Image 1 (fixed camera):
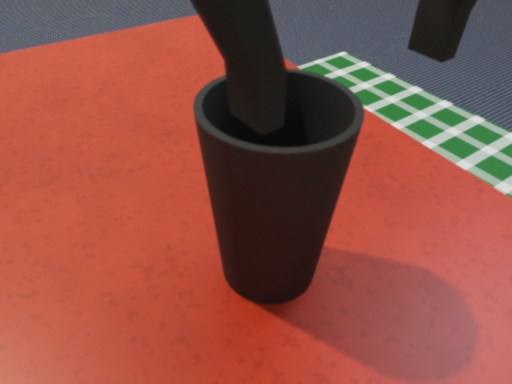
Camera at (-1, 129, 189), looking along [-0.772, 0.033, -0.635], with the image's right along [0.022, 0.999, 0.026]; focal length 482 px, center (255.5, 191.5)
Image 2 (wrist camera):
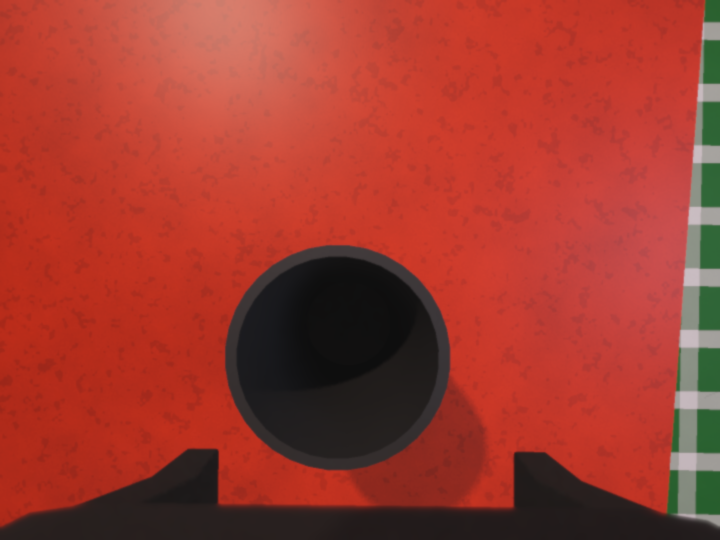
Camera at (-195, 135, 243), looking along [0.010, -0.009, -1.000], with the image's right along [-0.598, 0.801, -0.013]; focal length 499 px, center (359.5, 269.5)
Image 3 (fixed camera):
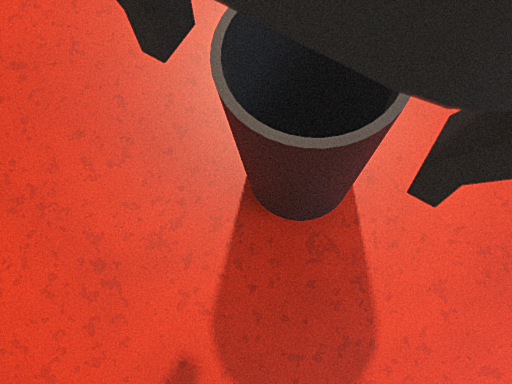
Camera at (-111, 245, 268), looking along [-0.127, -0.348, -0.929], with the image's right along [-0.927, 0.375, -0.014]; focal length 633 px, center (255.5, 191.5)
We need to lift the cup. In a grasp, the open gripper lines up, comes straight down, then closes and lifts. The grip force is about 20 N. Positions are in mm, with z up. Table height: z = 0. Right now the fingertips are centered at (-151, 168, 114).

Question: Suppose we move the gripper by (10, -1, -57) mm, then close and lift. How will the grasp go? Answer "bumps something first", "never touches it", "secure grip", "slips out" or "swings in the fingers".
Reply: slips out
